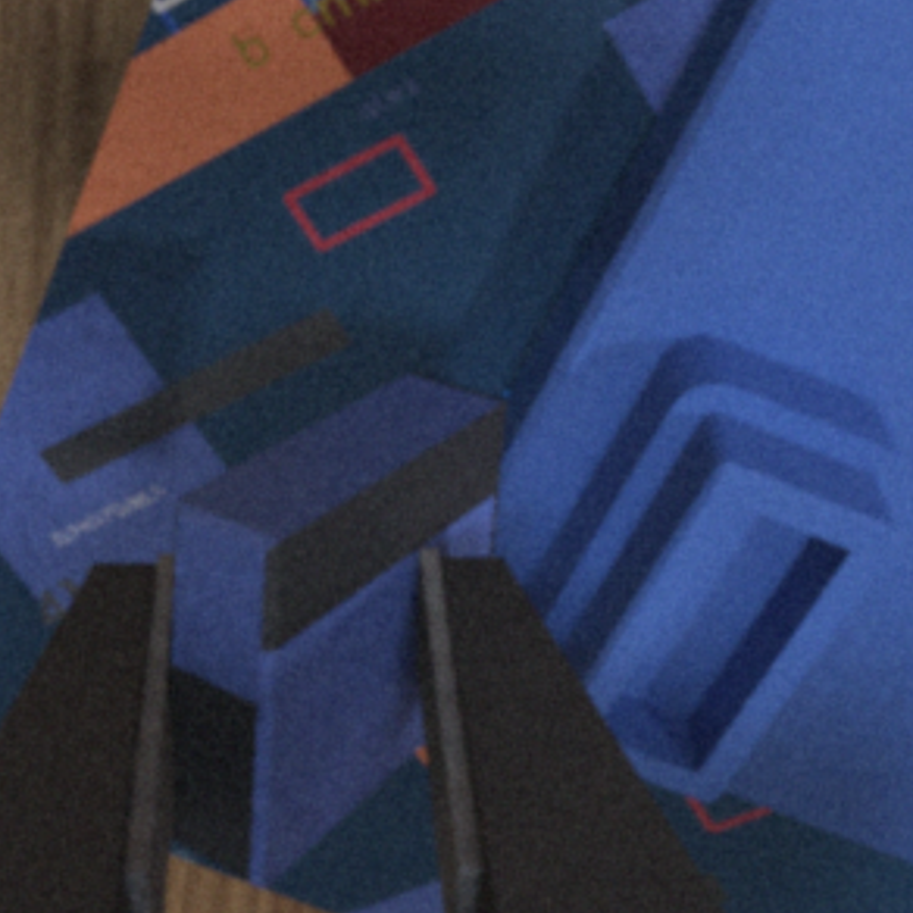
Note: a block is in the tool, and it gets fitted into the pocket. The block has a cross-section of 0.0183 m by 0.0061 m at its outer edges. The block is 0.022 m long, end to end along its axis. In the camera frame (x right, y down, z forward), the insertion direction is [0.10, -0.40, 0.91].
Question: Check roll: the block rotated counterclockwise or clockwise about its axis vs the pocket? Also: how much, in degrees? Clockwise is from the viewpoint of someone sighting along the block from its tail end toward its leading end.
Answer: 22.2 degrees counterclockwise

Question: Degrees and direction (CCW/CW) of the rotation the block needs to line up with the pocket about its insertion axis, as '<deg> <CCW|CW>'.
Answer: 22.2 CW

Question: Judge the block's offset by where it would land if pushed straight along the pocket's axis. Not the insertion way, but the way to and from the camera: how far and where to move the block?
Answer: 12.9 mm farther from the camera

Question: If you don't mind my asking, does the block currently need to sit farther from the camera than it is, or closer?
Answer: farther

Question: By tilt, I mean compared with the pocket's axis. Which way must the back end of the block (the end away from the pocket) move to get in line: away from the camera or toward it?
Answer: Away from the camera

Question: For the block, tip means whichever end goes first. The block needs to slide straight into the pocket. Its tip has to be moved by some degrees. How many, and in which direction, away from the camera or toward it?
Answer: 15.4 degrees, toward the camera.

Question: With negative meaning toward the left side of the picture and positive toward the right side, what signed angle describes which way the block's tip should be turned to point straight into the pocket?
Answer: -28.1°

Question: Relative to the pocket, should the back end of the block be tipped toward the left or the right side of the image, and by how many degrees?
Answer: Toward the right side, 28.1 degrees
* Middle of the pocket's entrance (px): (717, 646)
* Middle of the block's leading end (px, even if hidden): (451, 530)
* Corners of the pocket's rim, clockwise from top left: (739, 506), (852, 550), (697, 774), (592, 734)
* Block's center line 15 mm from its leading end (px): (300, 638)
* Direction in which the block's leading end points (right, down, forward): [0.58, -0.18, 0.79]
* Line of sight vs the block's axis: 38.4 degrees
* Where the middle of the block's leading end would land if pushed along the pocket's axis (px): (451, 492)
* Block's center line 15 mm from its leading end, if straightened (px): (448, 717)
